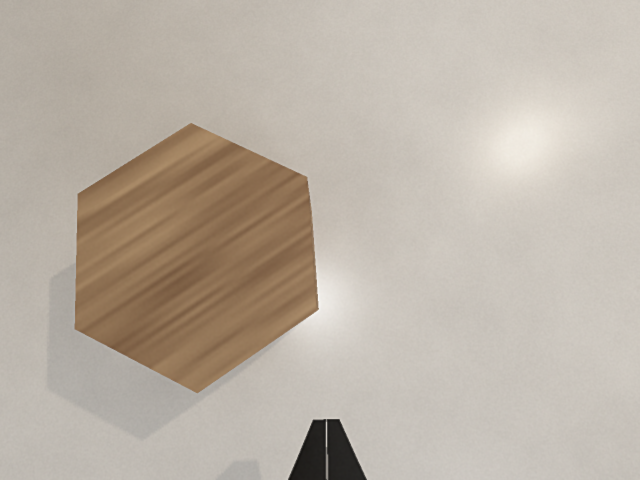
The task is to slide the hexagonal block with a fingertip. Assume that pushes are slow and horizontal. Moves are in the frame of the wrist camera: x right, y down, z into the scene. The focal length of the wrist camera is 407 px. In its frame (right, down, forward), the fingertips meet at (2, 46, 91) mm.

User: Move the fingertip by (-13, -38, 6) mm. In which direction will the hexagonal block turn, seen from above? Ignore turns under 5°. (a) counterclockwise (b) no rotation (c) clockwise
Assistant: a

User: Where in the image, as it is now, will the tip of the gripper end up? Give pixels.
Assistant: (273, 274)

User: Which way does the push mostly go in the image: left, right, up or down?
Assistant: up

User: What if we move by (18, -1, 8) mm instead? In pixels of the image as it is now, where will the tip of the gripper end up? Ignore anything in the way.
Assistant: (400, 425)
